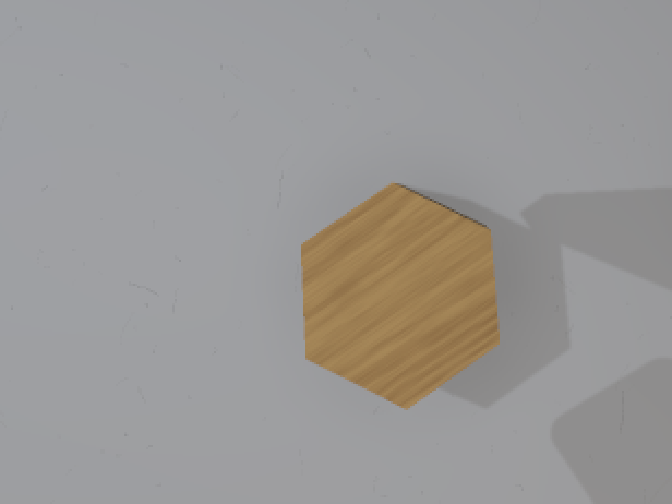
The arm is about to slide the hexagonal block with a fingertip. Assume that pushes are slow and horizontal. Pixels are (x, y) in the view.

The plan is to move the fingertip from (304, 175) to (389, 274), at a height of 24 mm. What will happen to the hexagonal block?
It slides along with almost no turn.
